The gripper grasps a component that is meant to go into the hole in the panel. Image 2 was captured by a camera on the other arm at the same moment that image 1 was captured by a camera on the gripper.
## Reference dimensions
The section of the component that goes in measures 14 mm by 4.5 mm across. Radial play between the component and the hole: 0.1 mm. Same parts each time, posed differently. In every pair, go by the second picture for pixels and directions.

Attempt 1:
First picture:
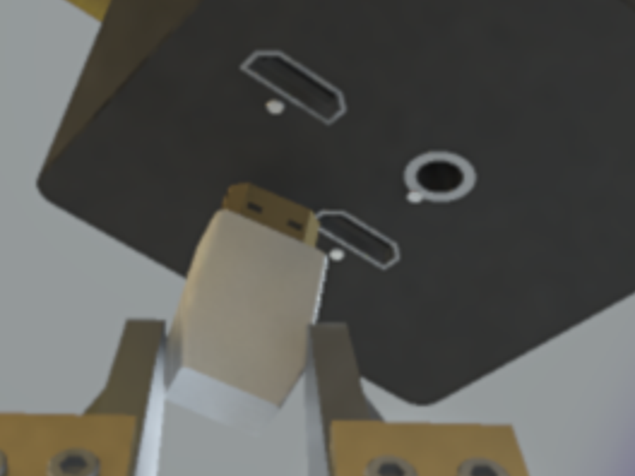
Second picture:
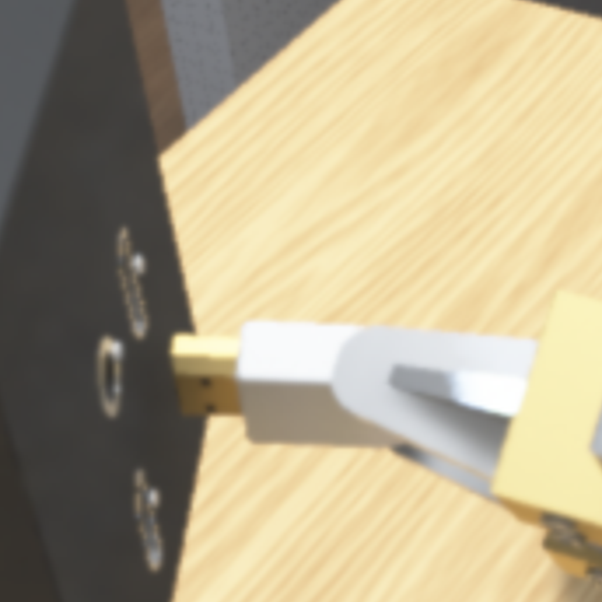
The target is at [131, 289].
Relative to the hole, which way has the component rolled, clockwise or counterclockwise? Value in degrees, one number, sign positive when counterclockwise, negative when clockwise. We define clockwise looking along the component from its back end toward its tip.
15

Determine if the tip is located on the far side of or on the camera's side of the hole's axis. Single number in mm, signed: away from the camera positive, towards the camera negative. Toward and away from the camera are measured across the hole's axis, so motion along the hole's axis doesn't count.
9.5

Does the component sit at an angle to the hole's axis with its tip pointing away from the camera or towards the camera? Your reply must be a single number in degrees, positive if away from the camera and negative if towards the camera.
-3
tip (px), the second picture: [178, 380]

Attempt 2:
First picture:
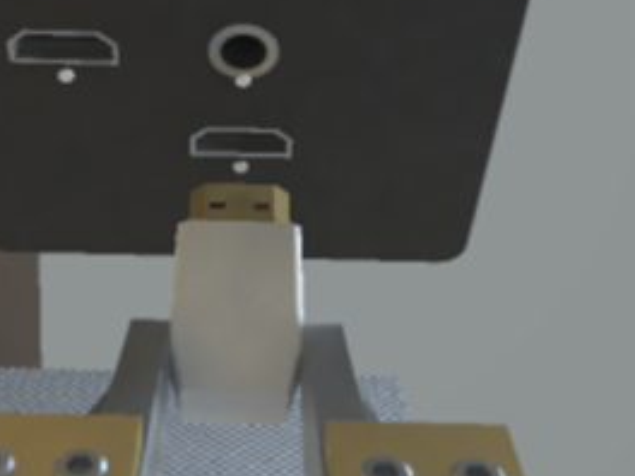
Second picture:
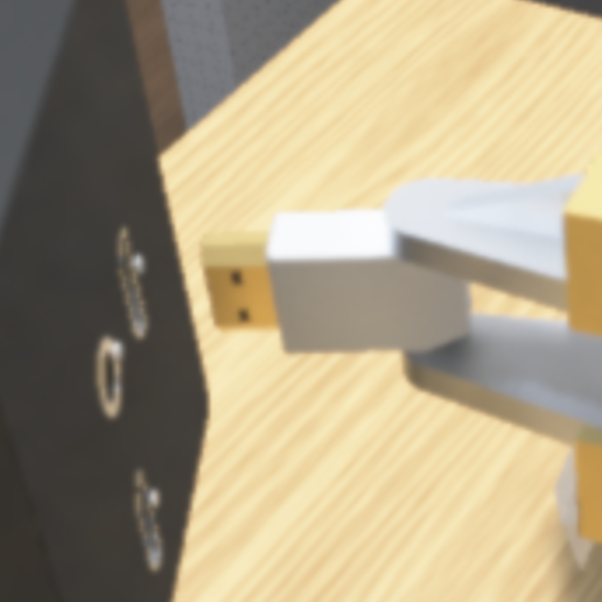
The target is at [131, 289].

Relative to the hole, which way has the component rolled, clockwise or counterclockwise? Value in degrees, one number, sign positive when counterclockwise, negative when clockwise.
0

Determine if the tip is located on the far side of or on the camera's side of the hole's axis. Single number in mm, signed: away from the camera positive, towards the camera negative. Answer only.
0.0

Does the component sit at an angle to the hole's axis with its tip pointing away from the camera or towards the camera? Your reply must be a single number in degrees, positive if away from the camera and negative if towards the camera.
0
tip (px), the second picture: [210, 287]

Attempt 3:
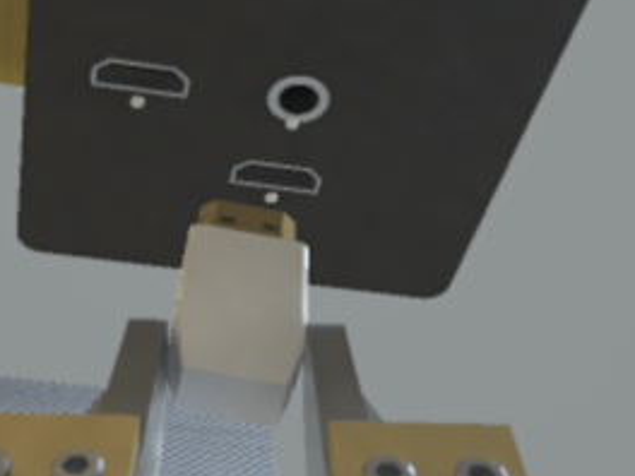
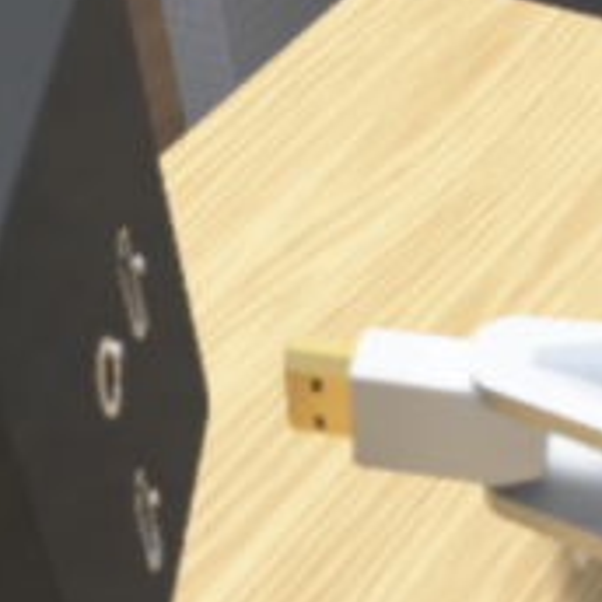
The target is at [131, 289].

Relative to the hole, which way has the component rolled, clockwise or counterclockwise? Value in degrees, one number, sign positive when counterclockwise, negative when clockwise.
0

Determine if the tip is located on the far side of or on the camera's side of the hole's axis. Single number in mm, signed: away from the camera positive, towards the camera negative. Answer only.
-5.5

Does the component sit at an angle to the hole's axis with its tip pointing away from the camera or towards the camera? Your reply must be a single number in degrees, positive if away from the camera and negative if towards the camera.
4
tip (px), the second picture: [290, 388]
